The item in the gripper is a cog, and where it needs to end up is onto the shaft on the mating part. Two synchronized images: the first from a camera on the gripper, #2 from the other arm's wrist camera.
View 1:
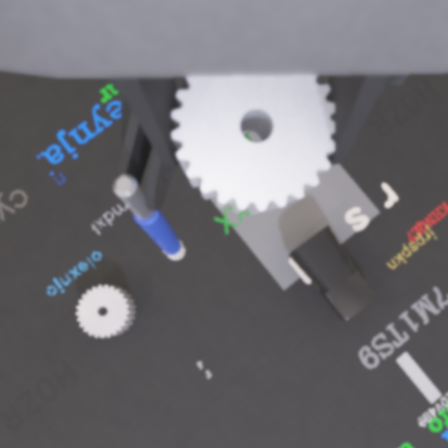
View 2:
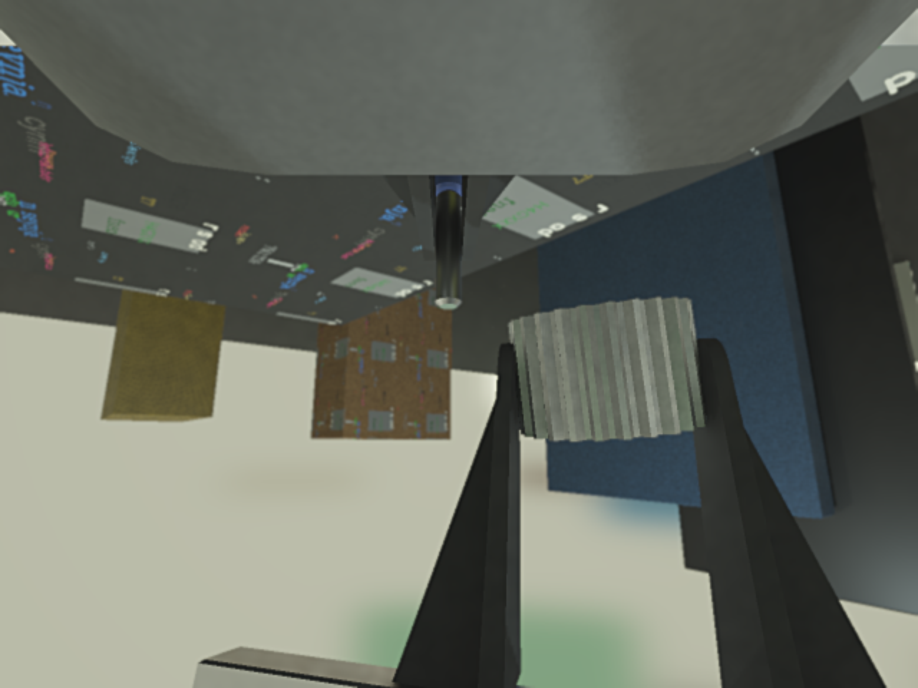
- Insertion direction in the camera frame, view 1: [-0.04, 0.18, 0.98]
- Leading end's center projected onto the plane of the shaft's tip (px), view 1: [247, 154]
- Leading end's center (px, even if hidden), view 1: [248, 145]
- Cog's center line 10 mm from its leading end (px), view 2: [602, 372]
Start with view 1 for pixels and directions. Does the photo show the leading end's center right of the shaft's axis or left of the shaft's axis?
Right
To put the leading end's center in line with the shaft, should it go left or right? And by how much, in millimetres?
Left, 28 mm
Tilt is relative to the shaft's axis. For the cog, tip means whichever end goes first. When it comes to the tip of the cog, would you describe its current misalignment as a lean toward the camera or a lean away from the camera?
Away
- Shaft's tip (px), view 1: [123, 184]
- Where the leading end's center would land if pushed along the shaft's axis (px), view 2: [591, 282]
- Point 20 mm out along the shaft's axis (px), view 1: [98, 151]
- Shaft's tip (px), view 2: [448, 306]
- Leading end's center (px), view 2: [594, 313]
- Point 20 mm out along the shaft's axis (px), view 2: [448, 407]
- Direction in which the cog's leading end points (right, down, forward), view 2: [-0.10, -0.99, 0.10]
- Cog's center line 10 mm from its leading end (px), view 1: [252, 135]
